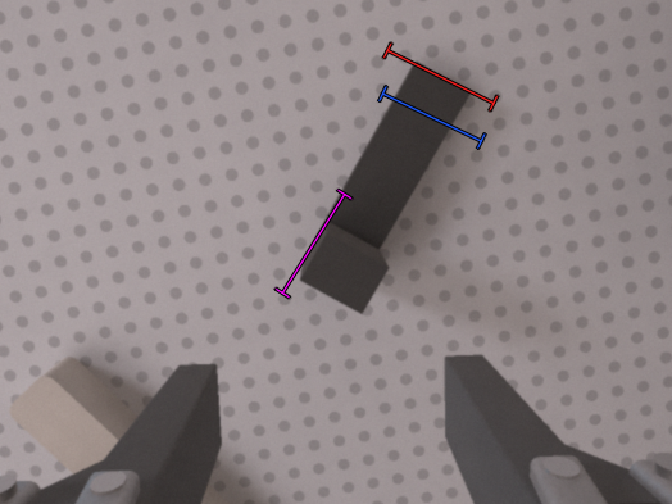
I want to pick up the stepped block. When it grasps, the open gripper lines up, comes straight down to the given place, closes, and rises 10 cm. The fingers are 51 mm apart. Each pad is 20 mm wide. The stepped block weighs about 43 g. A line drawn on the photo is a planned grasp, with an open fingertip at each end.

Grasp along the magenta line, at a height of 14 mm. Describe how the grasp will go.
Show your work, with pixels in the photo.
Open fingertips: (282, 293) and (344, 194)
Way in: clear.
The fingers overlap it by 31 mm from their tips.
Width at the pads: 20 mm
Once gripped, the pads press on it head-on.
Weight: about 43 g
Center of mass: (368, 210), 25 mm horizontally from the middle of where it's gripped
The pads can hold that.
Answer: It's held firmly, and lifts cleanly.
